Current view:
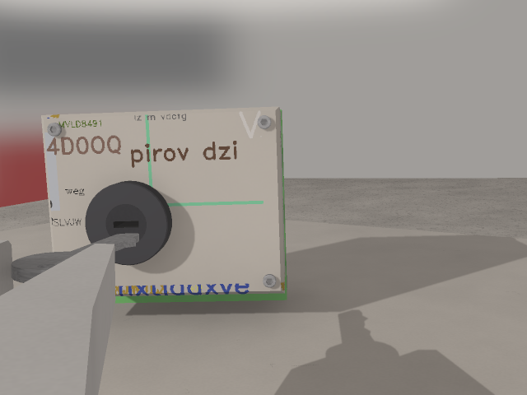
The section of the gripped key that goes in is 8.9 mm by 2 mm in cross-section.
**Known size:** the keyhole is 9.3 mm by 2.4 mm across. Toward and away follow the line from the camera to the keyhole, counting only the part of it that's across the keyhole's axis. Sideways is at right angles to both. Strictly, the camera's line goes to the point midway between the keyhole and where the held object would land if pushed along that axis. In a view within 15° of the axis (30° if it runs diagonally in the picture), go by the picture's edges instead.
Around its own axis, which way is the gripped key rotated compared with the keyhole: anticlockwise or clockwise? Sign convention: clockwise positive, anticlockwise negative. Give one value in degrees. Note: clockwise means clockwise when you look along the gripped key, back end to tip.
+3

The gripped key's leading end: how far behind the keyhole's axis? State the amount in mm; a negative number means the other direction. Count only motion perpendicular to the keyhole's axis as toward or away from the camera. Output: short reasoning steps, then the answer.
Tip at (135, 236), keyhole at (126, 224)
Gap along the axis ≈ 28.8 mm
Pushed straight in, it lands at (158, 221)
Its miss has a component of 28.8 px toward the viewer
Scale that way ≈ 2.7 px/mm
Offset = 28.8 / 2.7 = 10.7 mm
Answer: -10.7

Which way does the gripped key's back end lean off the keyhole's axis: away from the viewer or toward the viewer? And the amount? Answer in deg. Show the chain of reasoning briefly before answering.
If it were straight, the gripped key would be seen about 20° from end-on
It's seen about 24° from end-on
Its back end leans 24 - 20 = 4° away from the viewer, so its tip points toward the viewer
Answer: Away, 4 deg

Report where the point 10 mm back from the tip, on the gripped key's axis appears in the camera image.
(121, 242)

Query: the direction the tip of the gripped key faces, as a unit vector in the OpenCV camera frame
[0.15, -0.09, 0.99]

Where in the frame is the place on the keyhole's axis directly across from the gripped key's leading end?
(97, 240)

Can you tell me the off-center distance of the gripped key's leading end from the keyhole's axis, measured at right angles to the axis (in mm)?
11.8 mm
